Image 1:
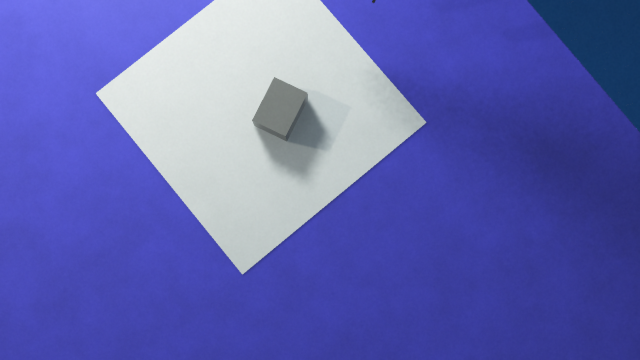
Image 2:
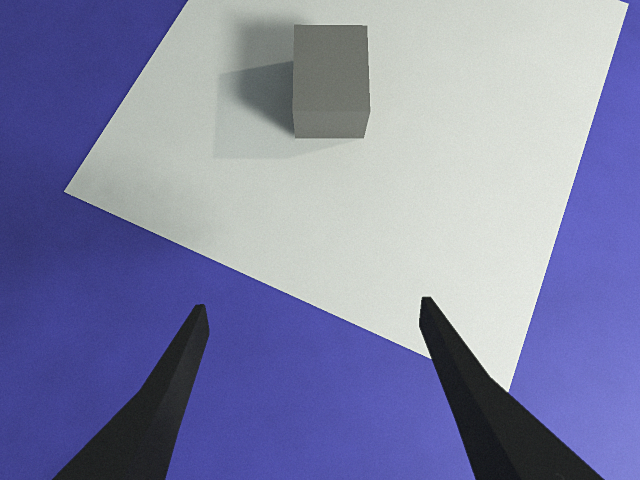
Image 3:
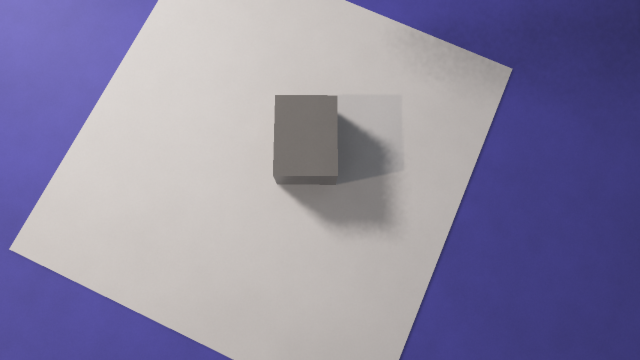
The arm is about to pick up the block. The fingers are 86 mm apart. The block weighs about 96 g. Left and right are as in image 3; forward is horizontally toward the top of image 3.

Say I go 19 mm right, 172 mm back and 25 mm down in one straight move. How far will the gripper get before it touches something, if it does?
All the way
